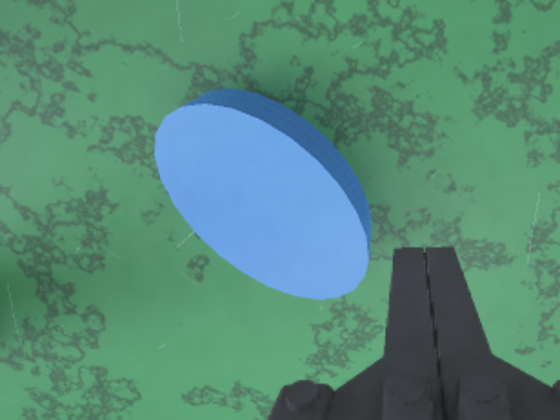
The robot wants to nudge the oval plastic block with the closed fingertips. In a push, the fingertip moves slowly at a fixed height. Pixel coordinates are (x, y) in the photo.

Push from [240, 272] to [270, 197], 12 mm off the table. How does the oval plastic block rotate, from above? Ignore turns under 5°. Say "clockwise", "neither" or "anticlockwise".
neither
